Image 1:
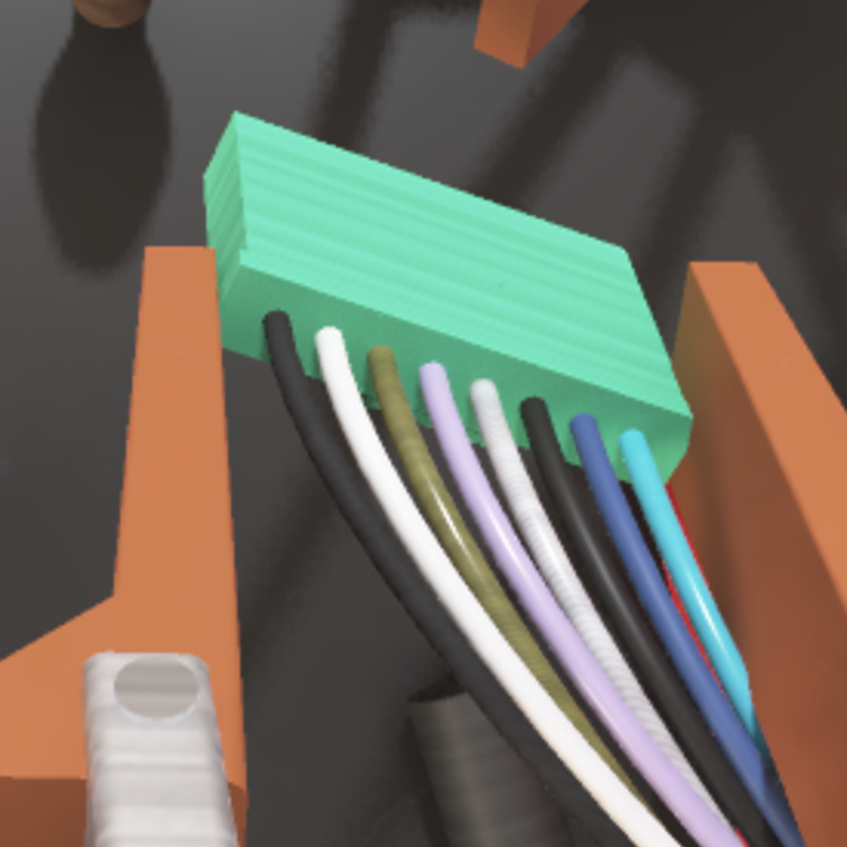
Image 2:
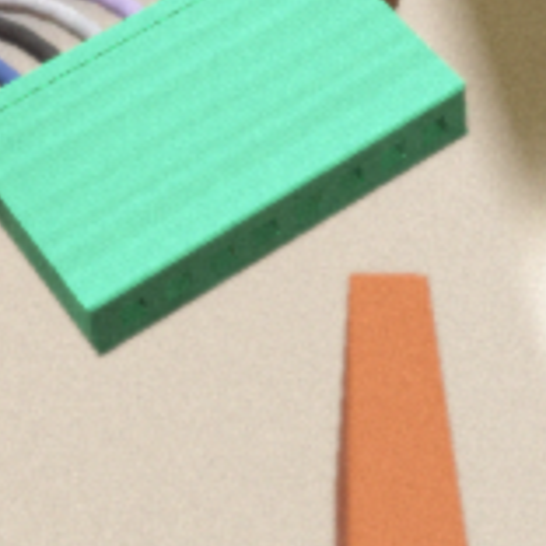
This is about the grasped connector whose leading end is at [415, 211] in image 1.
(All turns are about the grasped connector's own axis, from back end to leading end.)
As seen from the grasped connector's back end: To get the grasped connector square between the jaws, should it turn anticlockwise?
Yes
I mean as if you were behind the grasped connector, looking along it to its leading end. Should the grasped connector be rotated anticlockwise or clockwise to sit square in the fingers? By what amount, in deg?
20 degrees anticlockwise
